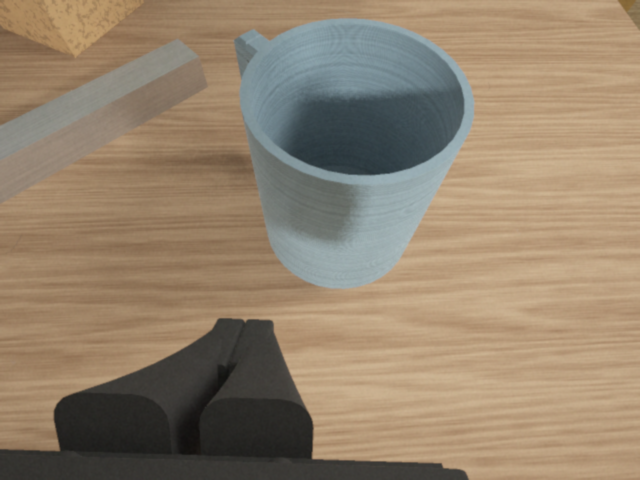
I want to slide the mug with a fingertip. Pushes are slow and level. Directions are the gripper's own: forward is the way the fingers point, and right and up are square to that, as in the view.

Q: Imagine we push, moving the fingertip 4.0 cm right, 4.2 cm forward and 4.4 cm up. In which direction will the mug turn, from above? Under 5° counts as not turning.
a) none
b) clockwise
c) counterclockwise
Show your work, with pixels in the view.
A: The push goes from (245, 335) to (362, 187).
In the view, it goes mostly up.
The center of mass is at (335, 173). Projected to the push's height, it's at (340, 132).
The push's line passes right of the center of mass.
Pushing up, right of the center of mass, turns it counterclockwise.
Answer: c
